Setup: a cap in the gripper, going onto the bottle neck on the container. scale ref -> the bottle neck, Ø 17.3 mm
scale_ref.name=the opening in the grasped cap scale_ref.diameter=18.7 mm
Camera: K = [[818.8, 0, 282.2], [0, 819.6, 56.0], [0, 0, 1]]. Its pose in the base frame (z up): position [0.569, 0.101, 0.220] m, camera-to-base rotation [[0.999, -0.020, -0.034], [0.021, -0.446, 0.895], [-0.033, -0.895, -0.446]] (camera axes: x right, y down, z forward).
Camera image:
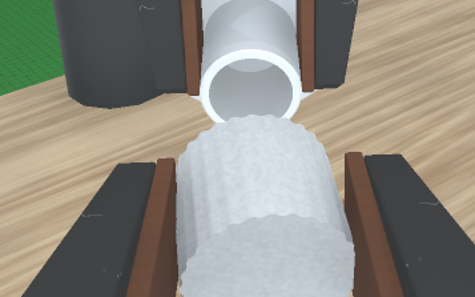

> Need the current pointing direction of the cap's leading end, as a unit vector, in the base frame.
[-0.17, 0.98, 0.12]
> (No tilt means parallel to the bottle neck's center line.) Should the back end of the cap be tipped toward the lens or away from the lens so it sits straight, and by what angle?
Toward the lens, 2°
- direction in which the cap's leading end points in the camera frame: [-0.15, -0.54, 0.83]
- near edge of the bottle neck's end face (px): (250, 50)
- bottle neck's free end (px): (251, 94)
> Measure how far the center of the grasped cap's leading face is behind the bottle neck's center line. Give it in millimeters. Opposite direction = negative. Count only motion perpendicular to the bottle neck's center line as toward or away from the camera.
-2.2
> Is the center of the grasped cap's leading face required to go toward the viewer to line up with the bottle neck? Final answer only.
no
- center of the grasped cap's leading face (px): (251, 177)
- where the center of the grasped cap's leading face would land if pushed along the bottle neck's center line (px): (250, 83)
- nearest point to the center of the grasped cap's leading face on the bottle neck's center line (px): (252, 188)
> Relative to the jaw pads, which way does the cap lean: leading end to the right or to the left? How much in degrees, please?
left, 6 degrees
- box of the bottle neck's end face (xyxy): [199, 50, 301, 135]
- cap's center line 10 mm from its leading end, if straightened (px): (252, 226)
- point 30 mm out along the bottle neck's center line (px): (252, 216)
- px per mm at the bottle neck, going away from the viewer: 4.9
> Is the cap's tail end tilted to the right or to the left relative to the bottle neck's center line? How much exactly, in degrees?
right, 6 degrees
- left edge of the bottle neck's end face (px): (199, 95)
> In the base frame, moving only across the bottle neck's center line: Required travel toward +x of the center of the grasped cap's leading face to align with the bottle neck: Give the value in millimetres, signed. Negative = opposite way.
0.0
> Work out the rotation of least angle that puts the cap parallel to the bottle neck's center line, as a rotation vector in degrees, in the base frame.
[-2, 0, -6]
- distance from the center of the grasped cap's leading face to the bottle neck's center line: 2.2 mm
